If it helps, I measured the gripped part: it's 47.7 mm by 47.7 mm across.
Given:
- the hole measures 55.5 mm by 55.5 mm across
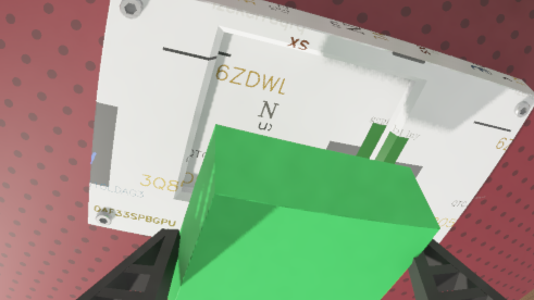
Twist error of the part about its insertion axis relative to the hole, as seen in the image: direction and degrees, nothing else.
clockwise 2°
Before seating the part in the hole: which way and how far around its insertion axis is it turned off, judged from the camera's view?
clockwise 2°
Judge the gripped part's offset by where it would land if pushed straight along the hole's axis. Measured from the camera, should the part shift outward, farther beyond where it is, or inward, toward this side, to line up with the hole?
Inward
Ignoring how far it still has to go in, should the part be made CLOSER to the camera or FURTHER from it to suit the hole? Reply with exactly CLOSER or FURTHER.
CLOSER
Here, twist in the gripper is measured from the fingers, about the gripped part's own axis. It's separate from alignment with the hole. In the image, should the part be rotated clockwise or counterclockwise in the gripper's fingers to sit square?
counterclockwise
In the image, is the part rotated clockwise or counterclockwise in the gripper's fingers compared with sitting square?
clockwise
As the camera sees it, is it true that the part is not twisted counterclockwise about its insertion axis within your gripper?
Yes
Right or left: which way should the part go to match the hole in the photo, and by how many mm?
Right, 6.6 mm
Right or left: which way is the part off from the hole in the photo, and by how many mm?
Left, 6.6 mm
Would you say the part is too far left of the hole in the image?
Yes
